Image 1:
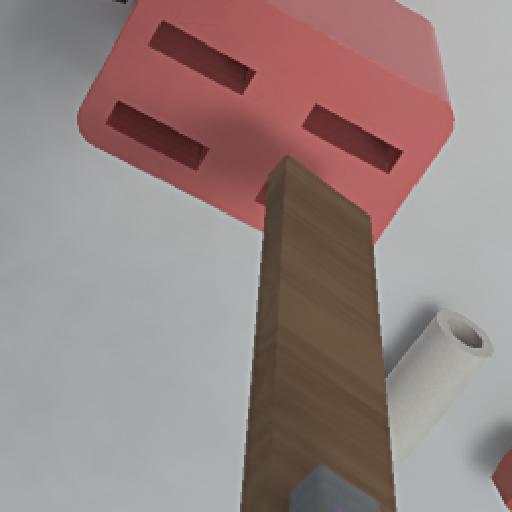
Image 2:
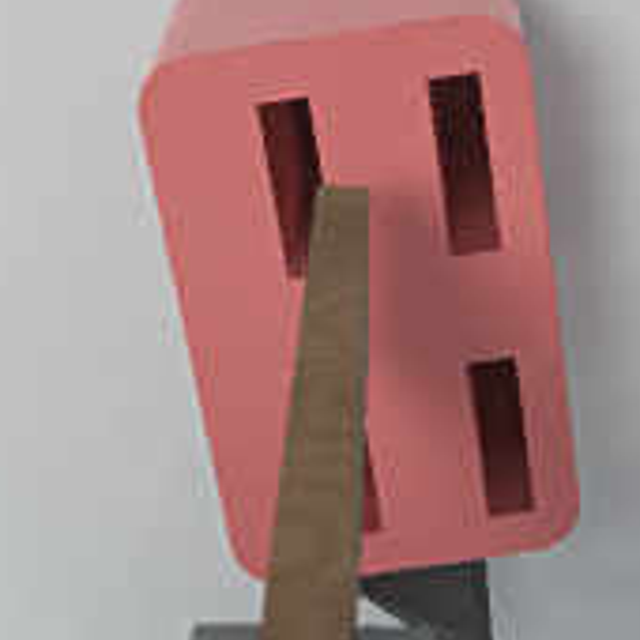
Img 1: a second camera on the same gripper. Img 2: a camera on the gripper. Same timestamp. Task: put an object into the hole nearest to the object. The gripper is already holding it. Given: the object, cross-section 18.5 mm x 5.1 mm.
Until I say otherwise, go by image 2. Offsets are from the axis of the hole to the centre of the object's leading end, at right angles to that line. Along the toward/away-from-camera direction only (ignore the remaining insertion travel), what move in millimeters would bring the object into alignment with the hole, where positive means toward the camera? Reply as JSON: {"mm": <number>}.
{"mm": 3}

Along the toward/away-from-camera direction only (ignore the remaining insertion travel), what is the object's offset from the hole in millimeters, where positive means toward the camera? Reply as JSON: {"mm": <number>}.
{"mm": -3}

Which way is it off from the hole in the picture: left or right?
Right

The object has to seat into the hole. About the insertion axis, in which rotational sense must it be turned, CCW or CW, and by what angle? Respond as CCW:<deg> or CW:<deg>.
CCW:10

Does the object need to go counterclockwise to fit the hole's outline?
Yes

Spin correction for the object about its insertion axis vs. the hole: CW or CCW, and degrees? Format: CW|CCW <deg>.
CCW 10
